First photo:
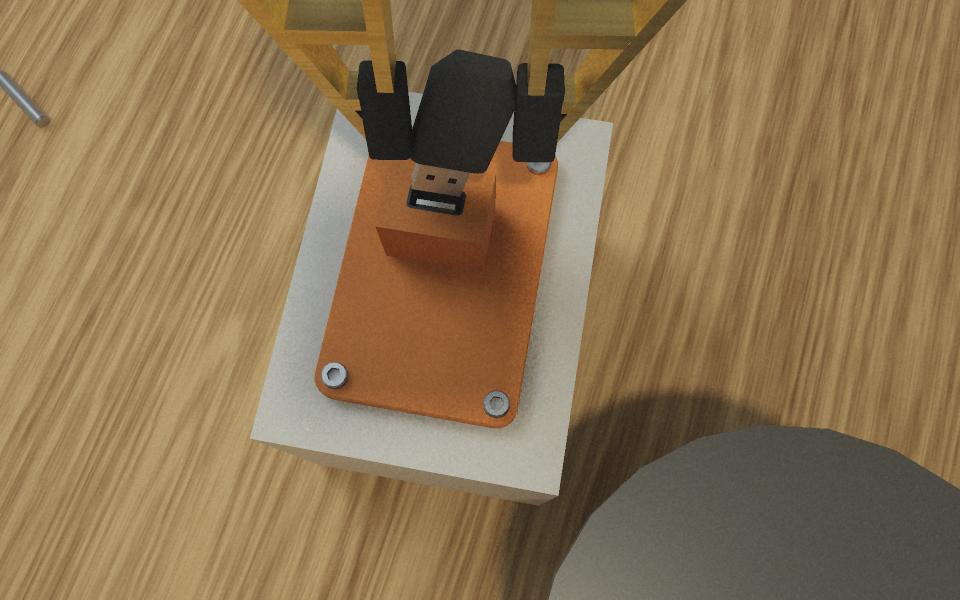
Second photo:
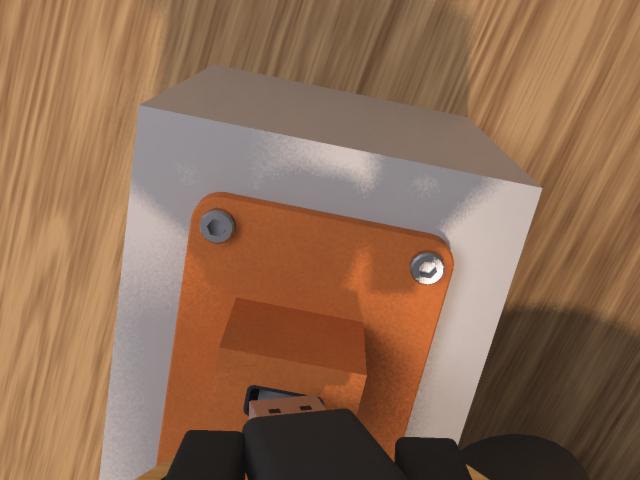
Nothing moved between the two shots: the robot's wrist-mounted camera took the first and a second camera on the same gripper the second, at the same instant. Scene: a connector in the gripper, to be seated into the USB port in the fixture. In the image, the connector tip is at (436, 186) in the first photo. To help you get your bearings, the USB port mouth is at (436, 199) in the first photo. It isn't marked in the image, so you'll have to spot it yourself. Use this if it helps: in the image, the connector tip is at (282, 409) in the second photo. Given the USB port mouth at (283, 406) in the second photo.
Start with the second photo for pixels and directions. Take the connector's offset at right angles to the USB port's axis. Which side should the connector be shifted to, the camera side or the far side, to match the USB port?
The far side, 1.9 mm.
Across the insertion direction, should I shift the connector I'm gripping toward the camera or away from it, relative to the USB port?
I should shift it away from the camera.
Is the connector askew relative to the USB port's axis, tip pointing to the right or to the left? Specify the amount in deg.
Left, 15 degrees
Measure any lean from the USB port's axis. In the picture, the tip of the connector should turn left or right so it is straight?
right
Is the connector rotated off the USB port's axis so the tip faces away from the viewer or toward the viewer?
Away
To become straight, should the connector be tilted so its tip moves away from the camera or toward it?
It should be tilted so its tip moves toward the camera.
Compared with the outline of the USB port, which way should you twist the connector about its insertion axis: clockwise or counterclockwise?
Twist it clockwise.
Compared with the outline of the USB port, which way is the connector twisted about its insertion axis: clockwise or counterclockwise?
It's twisted counterclockwise.
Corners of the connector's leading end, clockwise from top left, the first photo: (411, 174), (460, 182), (460, 197), (411, 189)
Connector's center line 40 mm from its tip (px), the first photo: (482, 65)
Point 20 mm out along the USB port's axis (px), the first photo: (430, 161)
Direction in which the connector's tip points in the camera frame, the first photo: [-0.28, 0.47, 0.84]
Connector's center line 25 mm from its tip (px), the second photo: (321, 477)
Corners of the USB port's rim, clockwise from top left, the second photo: (251, 387), (321, 400), (315, 425), (246, 412)
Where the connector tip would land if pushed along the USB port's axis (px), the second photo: (284, 397)
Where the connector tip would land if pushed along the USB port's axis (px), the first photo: (437, 192)
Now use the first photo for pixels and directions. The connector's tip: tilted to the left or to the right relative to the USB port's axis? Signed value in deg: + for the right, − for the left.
-19
